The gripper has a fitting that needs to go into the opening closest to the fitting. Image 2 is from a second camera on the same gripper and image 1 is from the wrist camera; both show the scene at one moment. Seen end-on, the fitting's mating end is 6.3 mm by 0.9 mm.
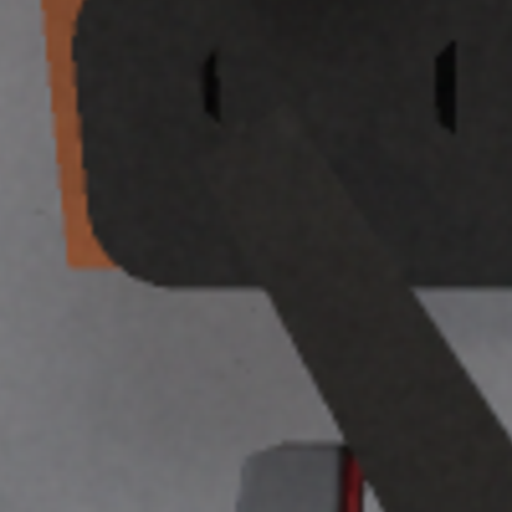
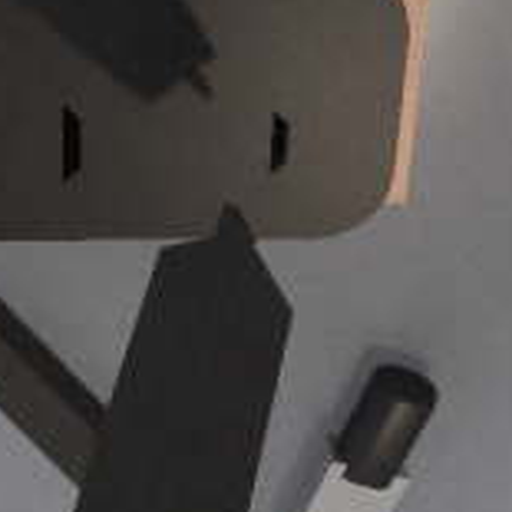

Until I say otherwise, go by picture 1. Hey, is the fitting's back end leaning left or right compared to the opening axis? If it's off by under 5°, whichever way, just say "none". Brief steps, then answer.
Tip at [254, 148]
50 mm back along its center line: [407, 401]
If it were straight, that would be at [192, 496]
The difference has a component of 190.2 px right
At about 14.61 px/mm, that's 190.2 / 14.61 = 13.0 mm
Its back end leans asin(13.0 / 50) = 15° that way, so its tip points left
=> right
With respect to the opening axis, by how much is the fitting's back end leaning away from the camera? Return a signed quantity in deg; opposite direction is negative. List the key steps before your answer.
Tip at [254, 148]
50 mm back along its center line: [407, 401]
If it were straight, that would be at [192, 496]
The difference has a component of 110.1 px toward the camera
At about 11.98 px/mm, that's 110.1 / 11.98 = 9.2 mm
Its back end leans asin(9.2 / 50) = 11° that way, so its tip points away from the camera
=> -11
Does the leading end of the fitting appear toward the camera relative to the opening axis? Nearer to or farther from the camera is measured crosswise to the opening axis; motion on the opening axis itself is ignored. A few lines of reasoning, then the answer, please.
Picture 1: tip at [254, 148], opening at [209, 89]
Picture 2: tip at [242, 222], opening at [279, 143]
Let g be the gap along the axis, d the offset away from picture 1's camera, and s the offset to the right in picture 1
s ≈ 4.9 mm
In picture 1 it looks 4.2 mm out along the axis: 0.47 g + 0.88 d - 0.02 s = 4.2
In picture 2 it looks 6.7 mm out along the axis: 0.6 g - 0.72 d - 0.35 s = 6.7
Solving: g = 12.1 mm, d = -1.6 mm
=> yes
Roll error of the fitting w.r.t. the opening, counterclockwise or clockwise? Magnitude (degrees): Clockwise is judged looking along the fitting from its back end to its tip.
counterclockwise, 28°
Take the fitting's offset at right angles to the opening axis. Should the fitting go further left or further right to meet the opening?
left
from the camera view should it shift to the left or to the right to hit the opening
to the left
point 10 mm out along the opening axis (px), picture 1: [198, 141]
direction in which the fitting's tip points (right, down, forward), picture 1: [-0.29, -0.35, 0.89]
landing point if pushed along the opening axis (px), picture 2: [230, 147]
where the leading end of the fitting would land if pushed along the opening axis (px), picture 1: [265, 85]
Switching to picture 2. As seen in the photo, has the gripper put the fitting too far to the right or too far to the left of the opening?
It has put it too far to the left.
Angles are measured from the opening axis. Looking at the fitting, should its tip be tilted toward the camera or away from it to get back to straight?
away
